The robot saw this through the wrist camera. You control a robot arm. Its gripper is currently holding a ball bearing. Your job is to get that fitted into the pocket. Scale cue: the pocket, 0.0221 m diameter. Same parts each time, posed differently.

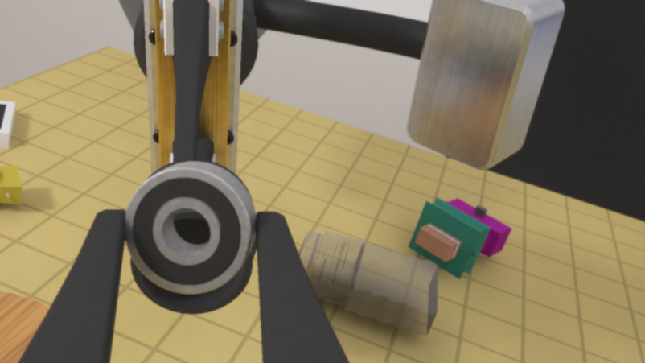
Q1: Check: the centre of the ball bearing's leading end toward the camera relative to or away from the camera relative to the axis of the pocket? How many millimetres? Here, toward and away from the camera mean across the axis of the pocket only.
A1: toward, 17.6 mm

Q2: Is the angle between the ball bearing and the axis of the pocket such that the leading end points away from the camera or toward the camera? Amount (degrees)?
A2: away, 15°

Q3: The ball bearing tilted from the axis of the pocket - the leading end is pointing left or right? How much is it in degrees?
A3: right, 11°

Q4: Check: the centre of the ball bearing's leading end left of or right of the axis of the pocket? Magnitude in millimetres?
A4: right, 0.5 mm

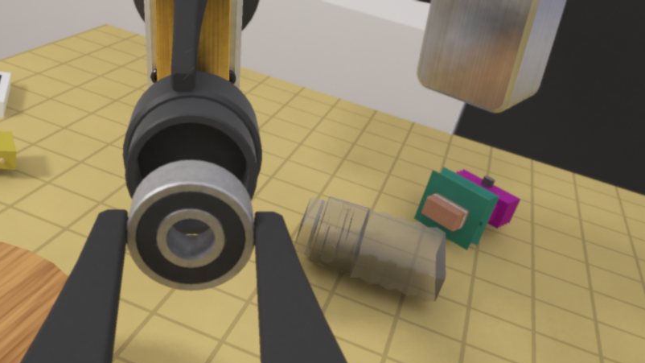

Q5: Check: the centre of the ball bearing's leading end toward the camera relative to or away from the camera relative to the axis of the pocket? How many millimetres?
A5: away, 2.1 mm

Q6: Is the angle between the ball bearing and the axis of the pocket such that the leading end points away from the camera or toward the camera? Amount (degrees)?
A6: toward, 3°

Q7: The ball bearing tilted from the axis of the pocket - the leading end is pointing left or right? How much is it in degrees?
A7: 0°

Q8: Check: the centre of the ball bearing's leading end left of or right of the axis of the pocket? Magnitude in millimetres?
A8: right, 0.5 mm

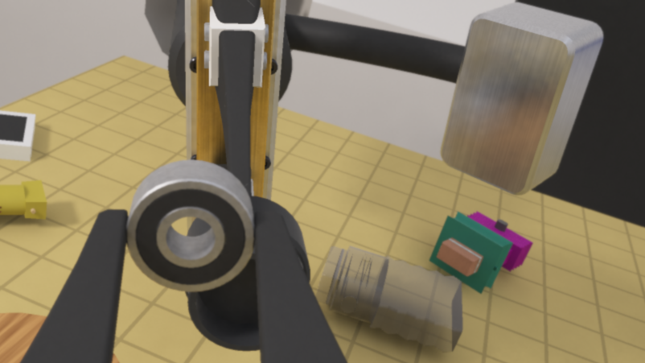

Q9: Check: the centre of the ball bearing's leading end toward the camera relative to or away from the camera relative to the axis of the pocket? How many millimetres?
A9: toward, 26.2 mm

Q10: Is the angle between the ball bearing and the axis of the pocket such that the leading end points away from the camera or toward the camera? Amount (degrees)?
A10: 0°

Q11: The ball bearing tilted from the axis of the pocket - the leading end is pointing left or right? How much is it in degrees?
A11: 0°

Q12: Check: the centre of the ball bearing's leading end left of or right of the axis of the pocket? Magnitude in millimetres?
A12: left, 10.7 mm

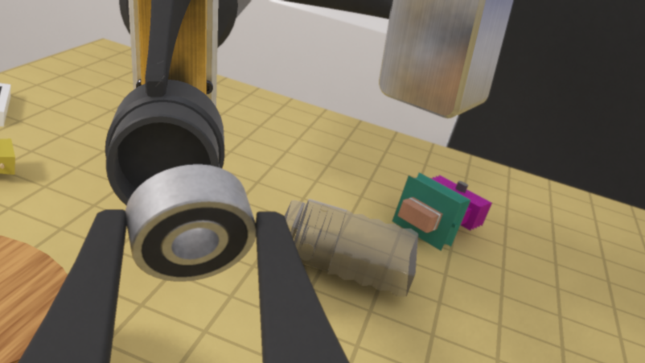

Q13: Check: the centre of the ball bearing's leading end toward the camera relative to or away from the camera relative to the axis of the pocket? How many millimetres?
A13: toward, 7.3 mm

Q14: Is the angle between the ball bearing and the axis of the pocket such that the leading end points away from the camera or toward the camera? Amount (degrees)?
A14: toward, 21°

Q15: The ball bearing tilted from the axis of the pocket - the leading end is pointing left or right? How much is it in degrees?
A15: left, 15°

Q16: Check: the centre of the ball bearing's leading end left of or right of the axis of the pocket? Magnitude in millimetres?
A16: right, 5.8 mm

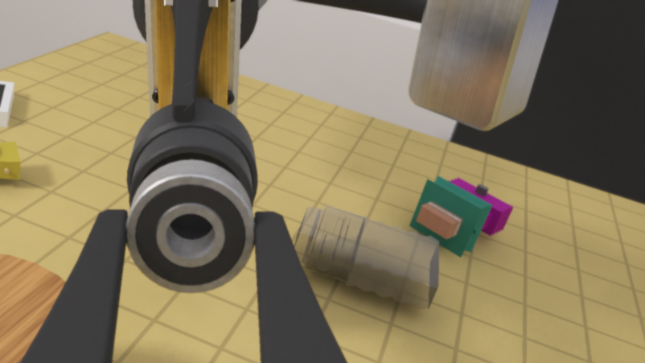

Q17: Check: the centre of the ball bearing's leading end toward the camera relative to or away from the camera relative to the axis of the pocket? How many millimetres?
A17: toward, 5.6 mm

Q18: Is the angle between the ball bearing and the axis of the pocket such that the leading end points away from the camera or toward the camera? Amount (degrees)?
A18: away, 6°

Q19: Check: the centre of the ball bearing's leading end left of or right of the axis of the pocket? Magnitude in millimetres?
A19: right, 0.3 mm

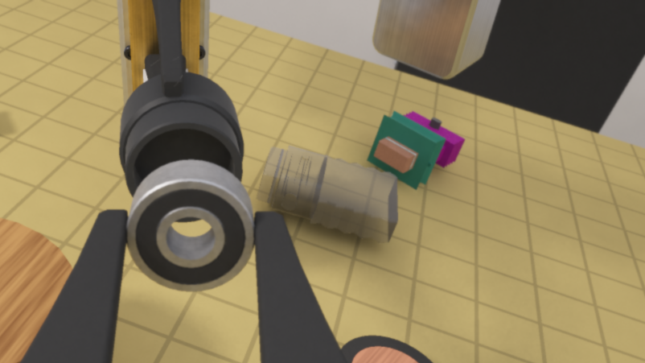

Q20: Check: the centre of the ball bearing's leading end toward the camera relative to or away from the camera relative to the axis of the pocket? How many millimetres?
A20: toward, 7.1 mm

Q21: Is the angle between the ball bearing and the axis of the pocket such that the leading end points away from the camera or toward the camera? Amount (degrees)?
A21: away, 7°

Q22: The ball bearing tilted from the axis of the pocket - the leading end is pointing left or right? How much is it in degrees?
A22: right, 4°

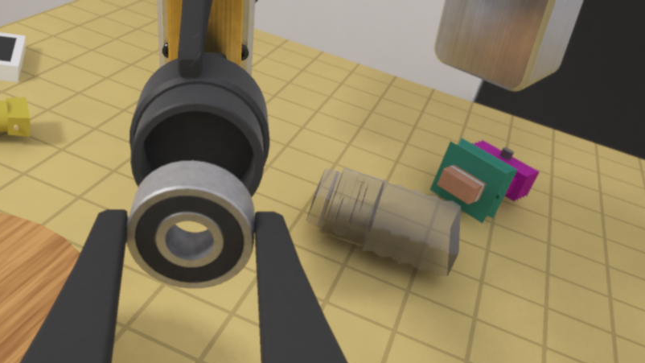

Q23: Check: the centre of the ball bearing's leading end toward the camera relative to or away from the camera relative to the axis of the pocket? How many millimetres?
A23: away, 3.5 mm

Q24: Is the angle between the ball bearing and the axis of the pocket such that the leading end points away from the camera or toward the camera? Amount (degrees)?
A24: toward, 5°

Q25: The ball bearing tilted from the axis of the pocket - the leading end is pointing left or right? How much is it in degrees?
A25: right, 2°

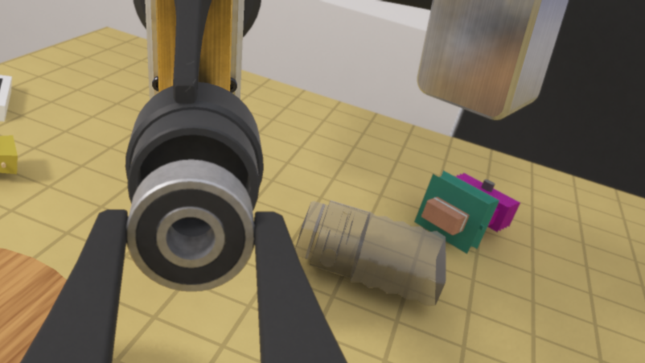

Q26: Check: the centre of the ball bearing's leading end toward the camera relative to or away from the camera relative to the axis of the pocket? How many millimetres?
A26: 0.0 mm

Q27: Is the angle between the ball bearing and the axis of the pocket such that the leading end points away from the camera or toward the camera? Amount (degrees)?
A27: 0°

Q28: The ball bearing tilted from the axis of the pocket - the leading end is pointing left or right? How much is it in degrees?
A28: 0°

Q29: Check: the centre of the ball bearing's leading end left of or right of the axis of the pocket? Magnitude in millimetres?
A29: 0.0 mm
